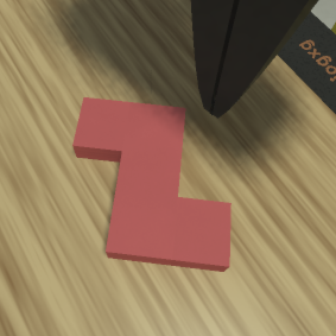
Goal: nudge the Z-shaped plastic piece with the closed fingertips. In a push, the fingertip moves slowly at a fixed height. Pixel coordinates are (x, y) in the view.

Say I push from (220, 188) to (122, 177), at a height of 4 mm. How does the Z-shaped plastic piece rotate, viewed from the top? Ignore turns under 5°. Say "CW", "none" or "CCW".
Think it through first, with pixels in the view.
In the view, it goes mostly left.
The center of mass is at (148, 178).
The push's line passes through the center of mass.
Pushing left, through the center of mass, slides it with almost no turn.
Answer: none
